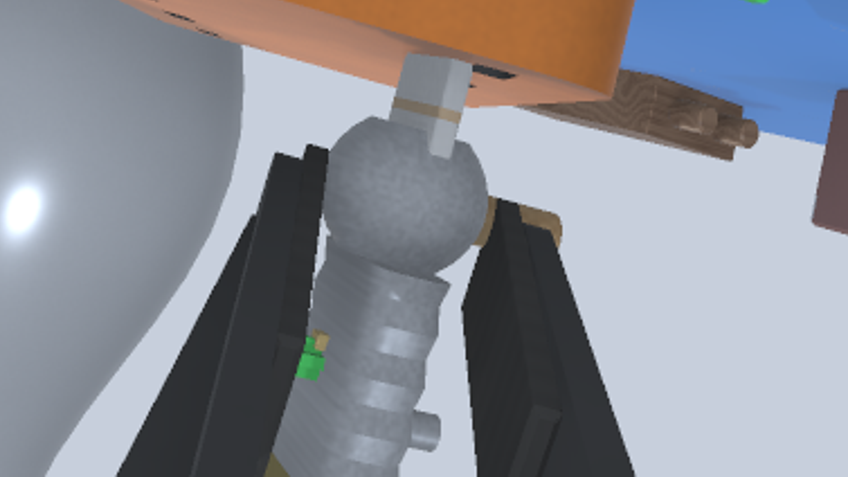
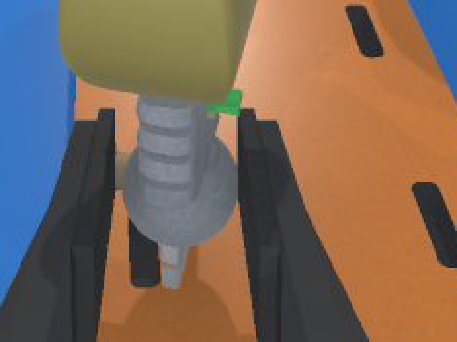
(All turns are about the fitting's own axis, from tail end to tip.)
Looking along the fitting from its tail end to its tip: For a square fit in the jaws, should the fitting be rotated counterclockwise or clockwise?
counterclockwise
